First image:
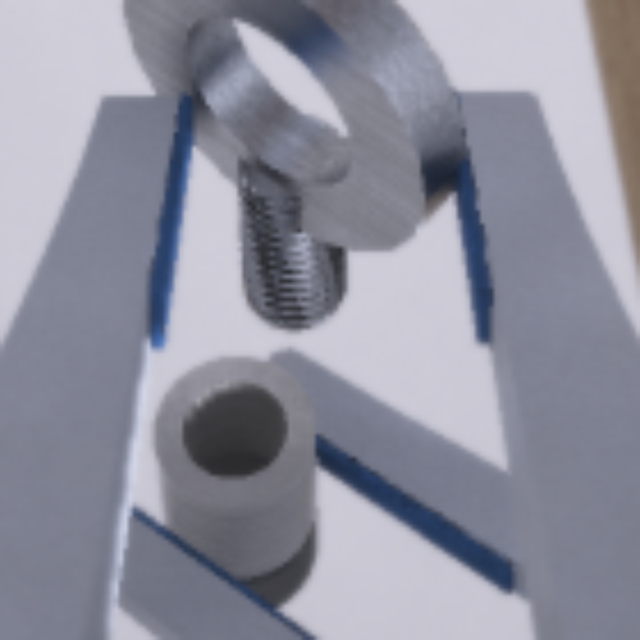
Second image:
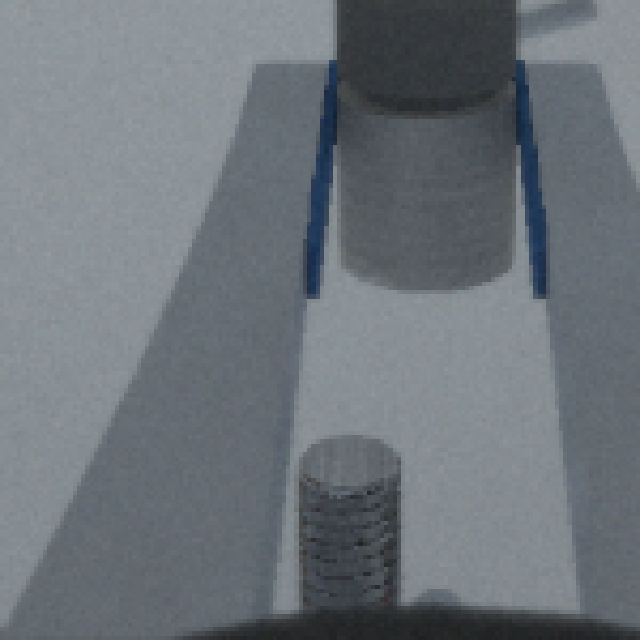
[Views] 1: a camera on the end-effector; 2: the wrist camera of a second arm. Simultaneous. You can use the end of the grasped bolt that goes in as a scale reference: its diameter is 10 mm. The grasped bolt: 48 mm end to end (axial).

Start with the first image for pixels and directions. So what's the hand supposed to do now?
Move the grasped bolt 6.5 mm left and 3.9 mm closer to the camera. Then guide it straight in.
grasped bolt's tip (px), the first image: (295, 287)
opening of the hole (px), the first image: (234, 429)
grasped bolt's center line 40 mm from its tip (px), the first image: (288, 17)
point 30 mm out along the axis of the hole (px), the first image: (223, 263)
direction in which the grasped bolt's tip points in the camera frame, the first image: [-0.01, 0.71, 0.70]
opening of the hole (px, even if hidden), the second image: (426, 254)
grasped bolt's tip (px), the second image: (348, 460)
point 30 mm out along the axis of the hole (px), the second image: (426, 553)
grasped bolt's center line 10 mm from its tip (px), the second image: (349, 558)
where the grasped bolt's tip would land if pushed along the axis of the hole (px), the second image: (347, 264)
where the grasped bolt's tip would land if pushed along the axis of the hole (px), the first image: (297, 389)
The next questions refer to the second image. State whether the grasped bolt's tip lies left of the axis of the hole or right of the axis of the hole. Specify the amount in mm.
left, 7.3 mm
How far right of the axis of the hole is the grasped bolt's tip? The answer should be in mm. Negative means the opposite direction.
-7.3
